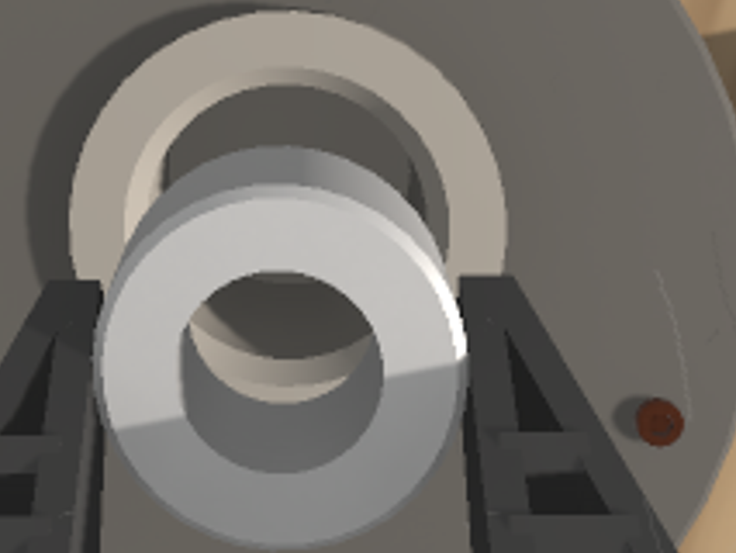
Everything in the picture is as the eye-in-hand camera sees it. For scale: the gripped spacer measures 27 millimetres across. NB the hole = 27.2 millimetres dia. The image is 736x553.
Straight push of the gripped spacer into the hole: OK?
Yes. It's lined up and straight, so guide it straight in.
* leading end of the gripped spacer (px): (281, 312)
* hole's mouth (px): (286, 227)
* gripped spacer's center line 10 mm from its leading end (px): (279, 353)
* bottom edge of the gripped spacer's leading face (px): (280, 475)
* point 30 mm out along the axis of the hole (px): (281, 324)
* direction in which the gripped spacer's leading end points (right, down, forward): [0.06, -0.08, 0.99]
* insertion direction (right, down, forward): [0.07, -0.08, 0.99]
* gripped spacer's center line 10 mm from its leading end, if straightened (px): (279, 353)
